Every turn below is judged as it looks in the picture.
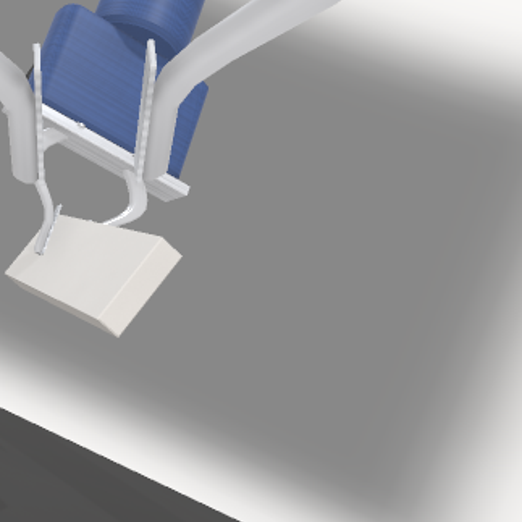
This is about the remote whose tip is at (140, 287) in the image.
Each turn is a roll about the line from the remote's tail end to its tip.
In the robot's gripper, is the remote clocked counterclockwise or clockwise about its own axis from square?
clockwise
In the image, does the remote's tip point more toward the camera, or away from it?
toward
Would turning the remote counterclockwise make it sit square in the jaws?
yes
